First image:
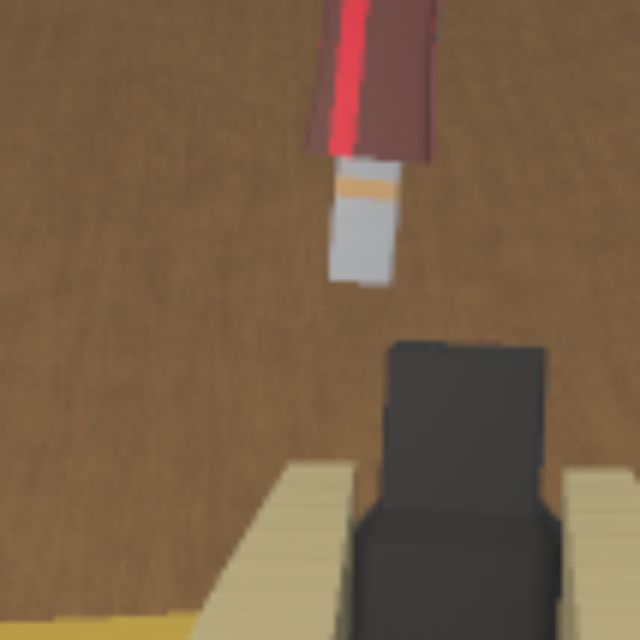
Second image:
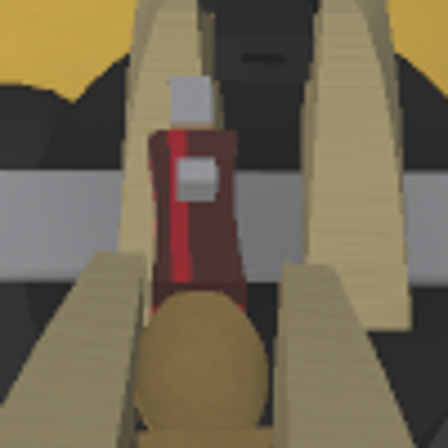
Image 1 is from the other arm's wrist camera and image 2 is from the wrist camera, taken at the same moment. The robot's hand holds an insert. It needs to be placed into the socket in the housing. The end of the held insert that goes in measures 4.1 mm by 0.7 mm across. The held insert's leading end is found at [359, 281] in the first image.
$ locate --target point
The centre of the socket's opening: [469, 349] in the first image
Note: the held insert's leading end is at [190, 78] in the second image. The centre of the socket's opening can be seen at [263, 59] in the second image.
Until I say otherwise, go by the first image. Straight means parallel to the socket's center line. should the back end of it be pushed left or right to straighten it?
left
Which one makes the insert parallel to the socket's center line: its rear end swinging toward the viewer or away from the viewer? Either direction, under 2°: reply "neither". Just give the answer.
Away
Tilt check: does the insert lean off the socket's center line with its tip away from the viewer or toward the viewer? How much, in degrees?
Away, 7°
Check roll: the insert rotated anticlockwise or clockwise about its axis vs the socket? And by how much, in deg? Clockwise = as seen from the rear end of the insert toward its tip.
Can't tell exactly from this view: probably between 21° clockwise and 15° anticlockwise. I'd look again from closer, or from another side.
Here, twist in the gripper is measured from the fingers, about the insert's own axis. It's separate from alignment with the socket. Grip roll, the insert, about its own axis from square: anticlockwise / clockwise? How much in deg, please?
Can't tell exactly from this view: somewhere between 17° clockwise and 19° anticlockwise. A closer look or another angle would help.
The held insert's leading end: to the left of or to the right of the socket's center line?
Left
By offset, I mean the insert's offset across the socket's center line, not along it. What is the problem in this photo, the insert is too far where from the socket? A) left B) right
A
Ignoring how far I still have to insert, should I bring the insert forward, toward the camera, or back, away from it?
I should bring it forward.
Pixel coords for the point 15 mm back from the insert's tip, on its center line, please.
[380, 47]
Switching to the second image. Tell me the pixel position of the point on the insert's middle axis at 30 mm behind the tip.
[200, 372]
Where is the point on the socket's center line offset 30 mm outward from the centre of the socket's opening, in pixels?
[271, 316]
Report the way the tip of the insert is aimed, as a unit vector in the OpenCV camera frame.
[-0.05, -0.68, 0.73]
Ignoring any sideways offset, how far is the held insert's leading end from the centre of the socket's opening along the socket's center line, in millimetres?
4 mm
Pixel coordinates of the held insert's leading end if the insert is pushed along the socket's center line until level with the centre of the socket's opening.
[190, 51]
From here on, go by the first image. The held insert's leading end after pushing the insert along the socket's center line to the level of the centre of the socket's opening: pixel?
[356, 342]
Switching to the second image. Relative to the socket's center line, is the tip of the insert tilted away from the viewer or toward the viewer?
Toward
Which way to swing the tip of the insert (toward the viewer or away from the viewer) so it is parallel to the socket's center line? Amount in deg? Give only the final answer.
Away, 7°
